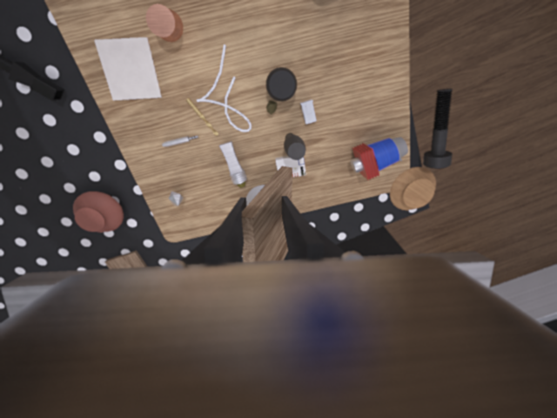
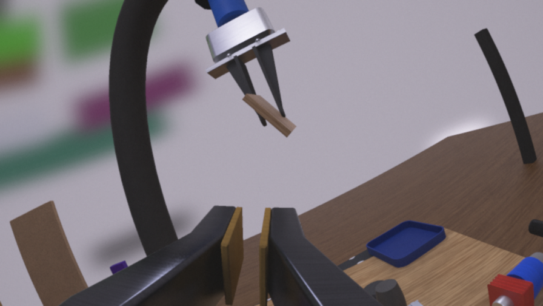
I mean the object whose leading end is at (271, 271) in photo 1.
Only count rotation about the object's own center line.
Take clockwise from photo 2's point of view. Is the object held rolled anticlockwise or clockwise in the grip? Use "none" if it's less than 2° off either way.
anticlockwise
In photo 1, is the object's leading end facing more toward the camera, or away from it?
away
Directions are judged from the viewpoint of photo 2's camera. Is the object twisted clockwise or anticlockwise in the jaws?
anticlockwise
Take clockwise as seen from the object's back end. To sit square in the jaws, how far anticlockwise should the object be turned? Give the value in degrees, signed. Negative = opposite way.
25
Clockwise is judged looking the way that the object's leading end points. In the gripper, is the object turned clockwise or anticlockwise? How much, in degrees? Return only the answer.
25° clockwise
